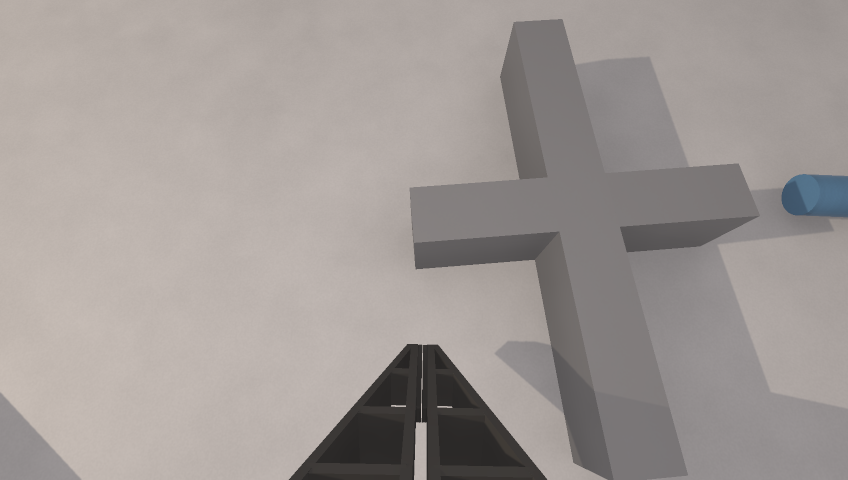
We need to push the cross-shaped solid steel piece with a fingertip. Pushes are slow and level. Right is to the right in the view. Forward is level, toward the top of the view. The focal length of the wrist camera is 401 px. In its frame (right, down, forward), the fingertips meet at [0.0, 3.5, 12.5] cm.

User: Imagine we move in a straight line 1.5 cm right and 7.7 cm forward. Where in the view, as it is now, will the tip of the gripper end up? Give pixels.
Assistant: [462, 141]

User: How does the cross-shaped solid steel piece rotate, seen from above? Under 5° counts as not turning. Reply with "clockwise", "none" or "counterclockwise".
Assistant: clockwise
